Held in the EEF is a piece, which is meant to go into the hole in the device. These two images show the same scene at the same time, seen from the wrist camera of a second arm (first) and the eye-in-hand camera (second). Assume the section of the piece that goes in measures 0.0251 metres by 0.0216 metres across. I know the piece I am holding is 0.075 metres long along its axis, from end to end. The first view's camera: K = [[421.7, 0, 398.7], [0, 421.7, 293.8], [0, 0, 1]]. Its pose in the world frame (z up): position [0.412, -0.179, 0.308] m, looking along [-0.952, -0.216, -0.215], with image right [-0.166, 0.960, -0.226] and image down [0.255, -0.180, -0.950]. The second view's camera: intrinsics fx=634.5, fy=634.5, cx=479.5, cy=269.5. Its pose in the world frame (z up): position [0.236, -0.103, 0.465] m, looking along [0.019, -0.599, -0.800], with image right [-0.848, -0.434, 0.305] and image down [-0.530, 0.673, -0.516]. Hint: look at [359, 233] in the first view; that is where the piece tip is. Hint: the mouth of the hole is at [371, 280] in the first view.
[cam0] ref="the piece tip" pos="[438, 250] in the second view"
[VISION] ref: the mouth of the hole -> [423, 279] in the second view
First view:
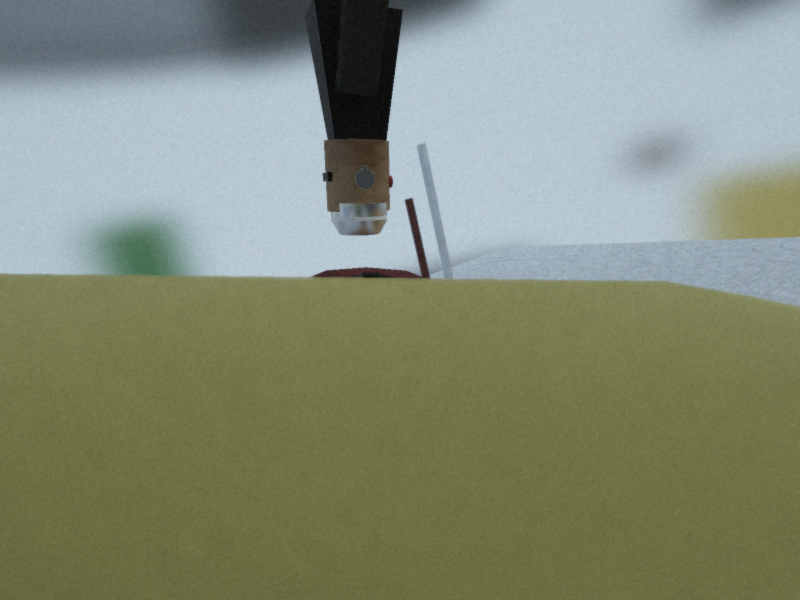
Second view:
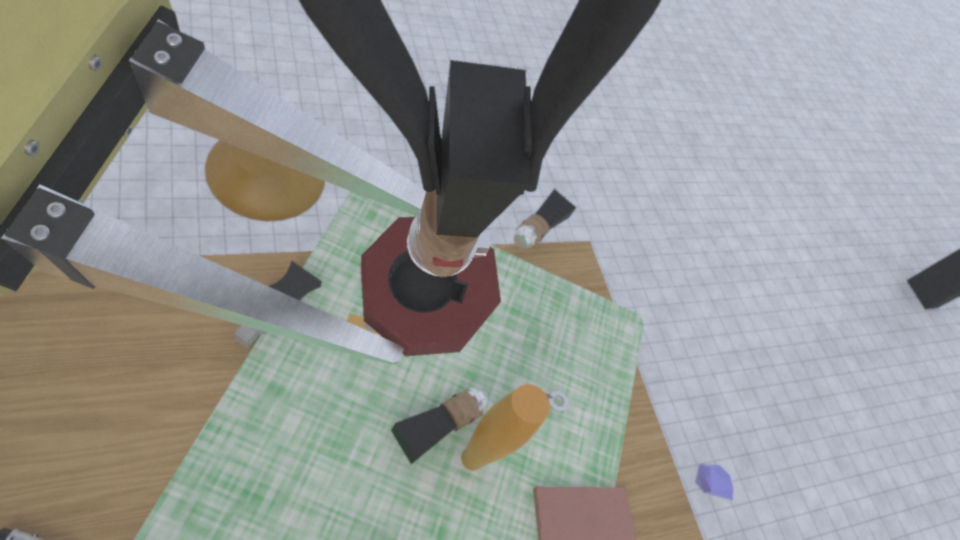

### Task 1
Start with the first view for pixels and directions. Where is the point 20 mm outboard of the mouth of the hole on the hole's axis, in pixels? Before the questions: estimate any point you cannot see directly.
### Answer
[372, 229]

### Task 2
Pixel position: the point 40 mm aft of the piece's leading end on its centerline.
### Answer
[356, 122]

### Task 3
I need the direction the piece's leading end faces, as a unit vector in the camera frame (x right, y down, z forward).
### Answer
[0.01, 0.97, 0.25]

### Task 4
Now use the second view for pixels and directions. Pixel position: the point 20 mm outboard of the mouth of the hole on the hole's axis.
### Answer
[429, 259]

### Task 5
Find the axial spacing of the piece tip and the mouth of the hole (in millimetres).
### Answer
18 mm

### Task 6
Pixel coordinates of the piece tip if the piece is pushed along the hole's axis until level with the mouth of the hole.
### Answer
[432, 269]

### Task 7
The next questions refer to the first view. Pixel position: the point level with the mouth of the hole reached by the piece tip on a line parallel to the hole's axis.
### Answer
[359, 279]

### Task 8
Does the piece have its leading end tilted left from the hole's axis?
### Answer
no

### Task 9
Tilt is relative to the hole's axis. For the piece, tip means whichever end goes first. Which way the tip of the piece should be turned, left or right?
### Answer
It should be turned to the left.

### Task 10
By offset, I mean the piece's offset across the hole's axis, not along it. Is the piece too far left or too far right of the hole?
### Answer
left

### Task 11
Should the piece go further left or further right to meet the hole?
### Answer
right

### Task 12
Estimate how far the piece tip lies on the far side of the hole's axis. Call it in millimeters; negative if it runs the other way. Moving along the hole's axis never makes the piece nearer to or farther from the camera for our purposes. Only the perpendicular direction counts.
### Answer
2

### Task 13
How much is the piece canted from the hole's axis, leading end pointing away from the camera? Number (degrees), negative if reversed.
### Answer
-1

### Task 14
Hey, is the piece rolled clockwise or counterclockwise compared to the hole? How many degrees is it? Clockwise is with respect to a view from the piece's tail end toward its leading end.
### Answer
counterclockwise, 16 deg

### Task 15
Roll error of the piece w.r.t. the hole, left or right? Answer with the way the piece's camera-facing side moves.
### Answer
right

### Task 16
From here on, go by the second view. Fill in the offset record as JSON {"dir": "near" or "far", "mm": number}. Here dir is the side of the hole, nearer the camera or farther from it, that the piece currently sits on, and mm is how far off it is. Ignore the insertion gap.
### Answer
{"dir": "far", "mm": 5}

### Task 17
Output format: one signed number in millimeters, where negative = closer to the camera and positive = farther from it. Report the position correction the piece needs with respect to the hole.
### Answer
-5

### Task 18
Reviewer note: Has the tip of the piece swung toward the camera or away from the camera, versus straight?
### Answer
The tip has swung 2° toward the camera.

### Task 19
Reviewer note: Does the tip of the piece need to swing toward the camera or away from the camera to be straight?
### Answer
The tip needs to swing 2° away from the camera.
